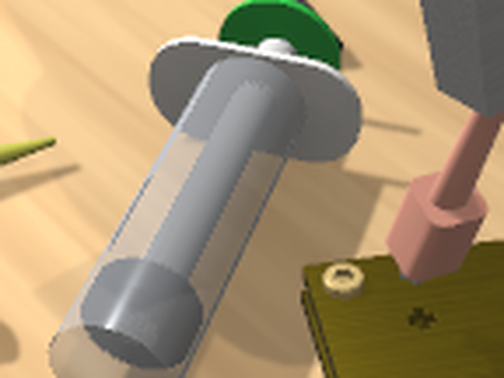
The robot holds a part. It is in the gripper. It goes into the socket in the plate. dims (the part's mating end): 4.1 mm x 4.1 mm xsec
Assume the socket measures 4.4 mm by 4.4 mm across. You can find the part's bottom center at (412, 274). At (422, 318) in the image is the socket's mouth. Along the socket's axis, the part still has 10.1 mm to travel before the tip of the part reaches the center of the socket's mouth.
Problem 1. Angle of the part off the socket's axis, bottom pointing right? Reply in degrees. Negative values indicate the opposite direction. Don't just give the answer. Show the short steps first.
Bottom at (412, 274)
30 mm back along its center line: (474, 144)
If it were straight, that would be at (430, 117)
The difference has a component of 46.4 px right
At about 7.4 px/mm, that's 46.4 / 7.4 = 6.3 mm
Its top leans asin(6.3 / 30) = 12° that way, so its bottom points left
=> -12

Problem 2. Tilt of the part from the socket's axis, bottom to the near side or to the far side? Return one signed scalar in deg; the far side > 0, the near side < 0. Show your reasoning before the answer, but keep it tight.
If it were straight, the part would be seen about 46° from end-on
It's seen about 40° from end-on
Its top leans 46 - 40 = 6° to the near side, so its bottom points to the far side
=> 6

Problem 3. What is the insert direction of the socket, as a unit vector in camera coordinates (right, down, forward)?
[-0.01, 0.71, 0.70]

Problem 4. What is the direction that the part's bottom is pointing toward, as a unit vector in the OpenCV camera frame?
[-0.20, 0.58, 0.79]

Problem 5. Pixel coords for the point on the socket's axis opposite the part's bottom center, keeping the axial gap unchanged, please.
(428, 272)
